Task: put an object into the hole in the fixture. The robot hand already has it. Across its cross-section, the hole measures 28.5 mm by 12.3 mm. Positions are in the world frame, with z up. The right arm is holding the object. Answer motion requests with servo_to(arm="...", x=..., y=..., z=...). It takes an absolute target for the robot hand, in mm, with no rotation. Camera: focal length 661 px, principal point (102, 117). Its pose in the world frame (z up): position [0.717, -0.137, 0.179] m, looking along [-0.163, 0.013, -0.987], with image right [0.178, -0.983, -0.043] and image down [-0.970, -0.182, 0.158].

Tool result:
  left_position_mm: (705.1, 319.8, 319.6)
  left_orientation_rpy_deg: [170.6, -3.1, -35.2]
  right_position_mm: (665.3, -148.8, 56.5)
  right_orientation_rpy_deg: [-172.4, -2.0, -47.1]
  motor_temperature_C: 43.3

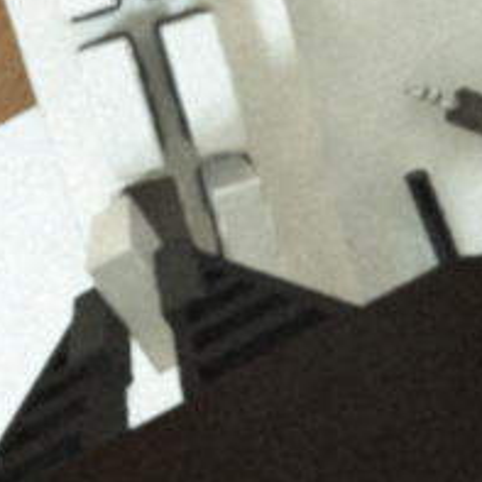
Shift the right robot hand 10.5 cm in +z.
servo_to(arm="right", x=665.3, y=-148.8, z=161.5)

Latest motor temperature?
43.3 C
